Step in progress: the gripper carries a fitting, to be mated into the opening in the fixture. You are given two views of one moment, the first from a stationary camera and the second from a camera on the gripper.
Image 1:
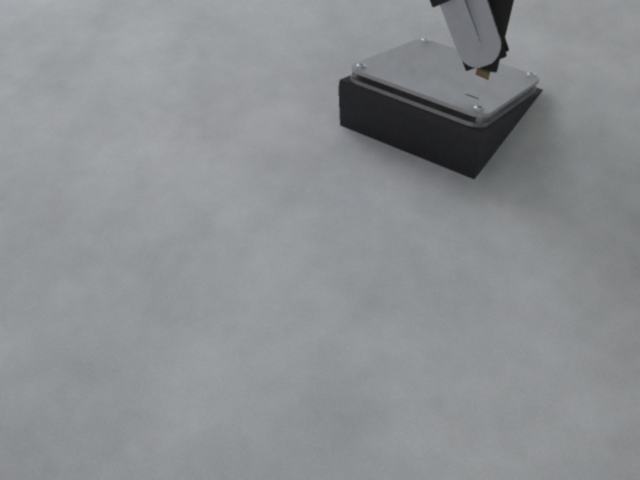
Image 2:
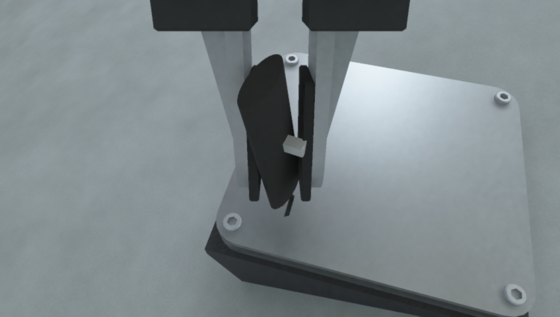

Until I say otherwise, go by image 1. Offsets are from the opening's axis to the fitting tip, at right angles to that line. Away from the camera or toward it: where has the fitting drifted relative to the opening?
Toward it

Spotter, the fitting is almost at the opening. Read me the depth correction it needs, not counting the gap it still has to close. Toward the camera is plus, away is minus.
-0.8 mm

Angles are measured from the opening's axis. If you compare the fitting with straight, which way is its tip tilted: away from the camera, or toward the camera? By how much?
Away from the camera, 6 degrees

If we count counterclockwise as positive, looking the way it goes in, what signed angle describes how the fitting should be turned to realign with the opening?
10°

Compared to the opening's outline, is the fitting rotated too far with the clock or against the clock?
with

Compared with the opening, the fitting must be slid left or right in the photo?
Left

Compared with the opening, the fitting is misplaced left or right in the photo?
Right

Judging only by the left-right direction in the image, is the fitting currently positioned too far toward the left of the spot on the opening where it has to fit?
No

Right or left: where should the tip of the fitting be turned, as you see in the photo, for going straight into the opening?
left

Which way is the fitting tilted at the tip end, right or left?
Right
